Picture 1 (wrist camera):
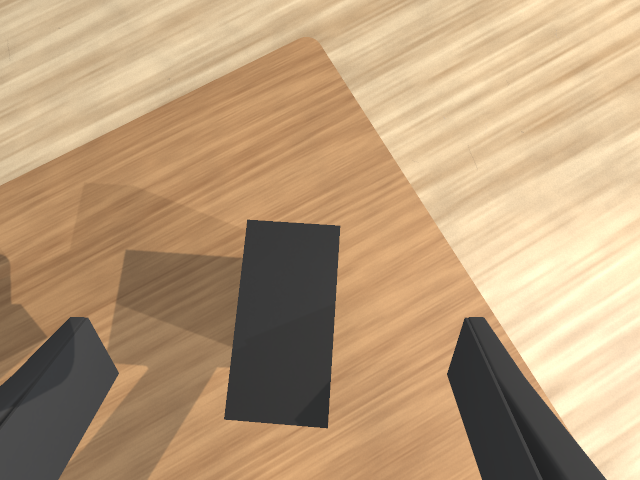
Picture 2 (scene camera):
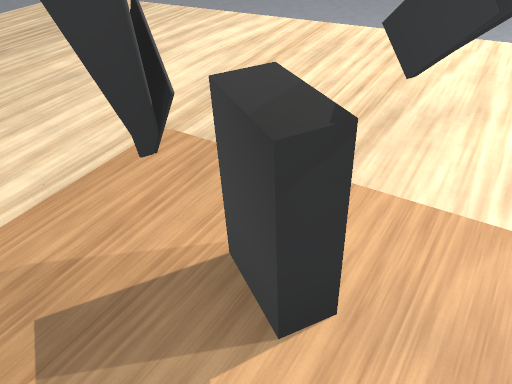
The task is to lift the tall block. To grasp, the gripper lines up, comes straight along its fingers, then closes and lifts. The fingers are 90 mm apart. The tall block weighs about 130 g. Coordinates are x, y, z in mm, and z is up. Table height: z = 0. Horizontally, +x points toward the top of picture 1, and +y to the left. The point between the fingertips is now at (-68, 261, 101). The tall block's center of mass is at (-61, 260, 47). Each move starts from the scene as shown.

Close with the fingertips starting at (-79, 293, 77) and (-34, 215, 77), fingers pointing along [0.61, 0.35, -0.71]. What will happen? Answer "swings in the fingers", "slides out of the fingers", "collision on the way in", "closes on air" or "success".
success

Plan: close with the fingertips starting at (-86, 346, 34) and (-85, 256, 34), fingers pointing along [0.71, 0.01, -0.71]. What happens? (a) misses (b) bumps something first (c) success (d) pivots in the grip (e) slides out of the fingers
b

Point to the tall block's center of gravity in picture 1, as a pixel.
(298, 314)

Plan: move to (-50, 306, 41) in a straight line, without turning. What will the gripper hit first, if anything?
The tall block

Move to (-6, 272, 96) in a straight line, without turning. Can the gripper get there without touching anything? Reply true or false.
true

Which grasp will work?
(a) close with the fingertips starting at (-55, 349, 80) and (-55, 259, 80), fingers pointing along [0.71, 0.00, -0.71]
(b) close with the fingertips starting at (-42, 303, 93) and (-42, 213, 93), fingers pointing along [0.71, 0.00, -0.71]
(b)

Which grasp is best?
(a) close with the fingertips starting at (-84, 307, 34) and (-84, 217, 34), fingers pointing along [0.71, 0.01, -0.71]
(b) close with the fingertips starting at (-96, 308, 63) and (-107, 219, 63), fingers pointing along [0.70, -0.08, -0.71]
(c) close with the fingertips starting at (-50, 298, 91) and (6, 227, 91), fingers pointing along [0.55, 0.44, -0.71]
(a)

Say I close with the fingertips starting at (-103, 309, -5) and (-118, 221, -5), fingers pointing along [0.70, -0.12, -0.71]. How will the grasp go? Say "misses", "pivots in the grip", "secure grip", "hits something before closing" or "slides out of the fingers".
hits something before closing

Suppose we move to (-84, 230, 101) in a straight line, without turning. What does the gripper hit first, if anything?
Nothing

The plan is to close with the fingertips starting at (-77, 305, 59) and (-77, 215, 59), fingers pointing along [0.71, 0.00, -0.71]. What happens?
It's held firmly, and lifts cleanly.

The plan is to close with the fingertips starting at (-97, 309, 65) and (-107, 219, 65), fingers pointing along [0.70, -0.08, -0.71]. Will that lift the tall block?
No.

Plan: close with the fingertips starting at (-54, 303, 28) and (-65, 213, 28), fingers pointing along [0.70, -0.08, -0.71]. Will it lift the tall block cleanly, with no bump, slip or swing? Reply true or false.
true

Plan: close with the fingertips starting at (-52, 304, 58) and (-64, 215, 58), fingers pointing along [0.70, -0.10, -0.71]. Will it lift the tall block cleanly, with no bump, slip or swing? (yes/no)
yes
